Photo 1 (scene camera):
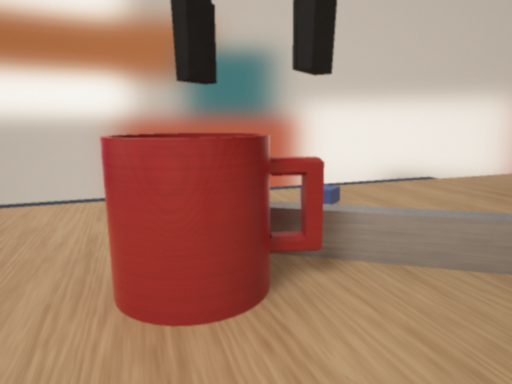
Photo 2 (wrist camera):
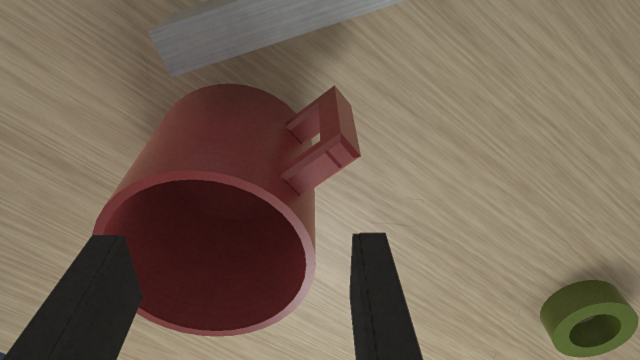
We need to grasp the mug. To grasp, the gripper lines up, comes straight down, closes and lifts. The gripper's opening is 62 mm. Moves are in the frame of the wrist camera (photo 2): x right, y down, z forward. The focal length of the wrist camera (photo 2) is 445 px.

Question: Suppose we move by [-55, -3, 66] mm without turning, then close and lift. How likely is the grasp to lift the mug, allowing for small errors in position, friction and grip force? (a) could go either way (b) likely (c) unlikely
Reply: b
